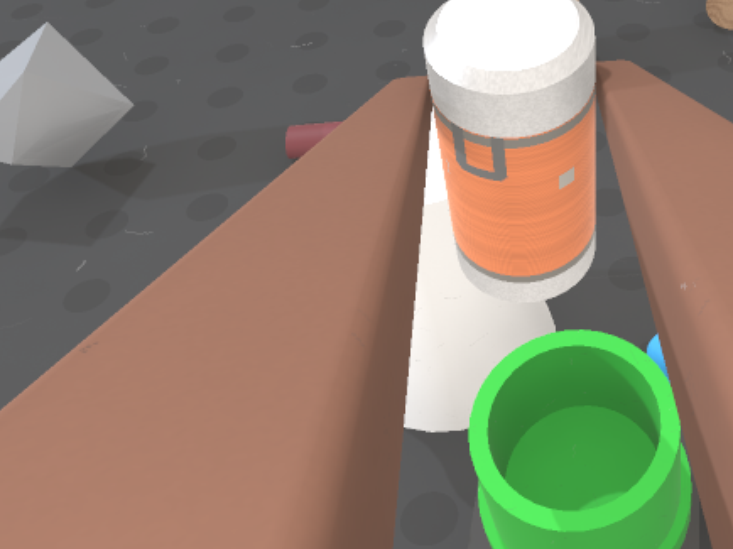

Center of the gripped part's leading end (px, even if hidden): (526, 251)
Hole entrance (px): (573, 423)
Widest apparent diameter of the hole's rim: 174 px
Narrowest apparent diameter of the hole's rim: 163 px
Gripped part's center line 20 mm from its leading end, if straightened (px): (511, 173)
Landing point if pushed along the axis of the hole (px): (546, 349)
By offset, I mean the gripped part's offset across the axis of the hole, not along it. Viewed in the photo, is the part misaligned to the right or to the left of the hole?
Left
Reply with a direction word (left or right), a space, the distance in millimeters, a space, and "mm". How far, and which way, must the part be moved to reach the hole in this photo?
right 2 mm
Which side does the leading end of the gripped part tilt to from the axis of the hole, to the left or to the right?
Left
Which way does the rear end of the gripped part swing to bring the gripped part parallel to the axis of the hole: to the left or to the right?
Left
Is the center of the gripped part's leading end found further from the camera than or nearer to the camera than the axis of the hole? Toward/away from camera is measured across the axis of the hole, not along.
Further
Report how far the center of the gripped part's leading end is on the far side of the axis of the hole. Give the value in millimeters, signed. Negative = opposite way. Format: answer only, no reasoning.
15
